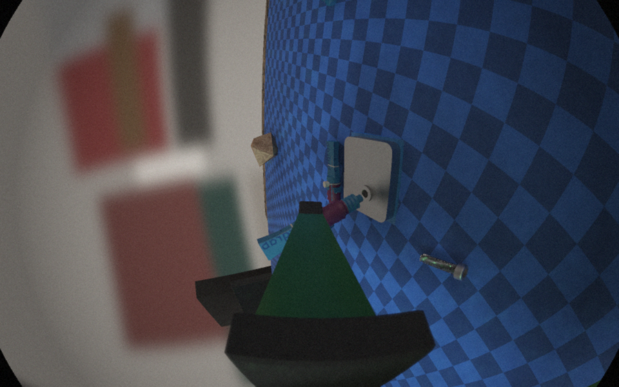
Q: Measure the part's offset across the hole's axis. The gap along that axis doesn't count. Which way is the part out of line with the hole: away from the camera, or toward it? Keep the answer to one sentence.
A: It is out of line toward the camera.
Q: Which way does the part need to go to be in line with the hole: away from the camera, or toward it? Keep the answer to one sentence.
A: It needs to go away from the camera.
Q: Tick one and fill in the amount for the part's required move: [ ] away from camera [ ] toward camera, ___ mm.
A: Away from camera, 2.5 mm
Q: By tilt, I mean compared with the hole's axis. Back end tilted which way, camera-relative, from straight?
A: Away from the camera.
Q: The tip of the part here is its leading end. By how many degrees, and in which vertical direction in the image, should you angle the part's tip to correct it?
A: 11° down
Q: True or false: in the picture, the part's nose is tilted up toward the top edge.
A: True
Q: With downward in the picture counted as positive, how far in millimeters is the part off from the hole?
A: +1.9 mm
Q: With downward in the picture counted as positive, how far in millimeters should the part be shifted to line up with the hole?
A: -1.9 mm
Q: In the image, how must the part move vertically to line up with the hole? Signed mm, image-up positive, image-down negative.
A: +1.9 mm
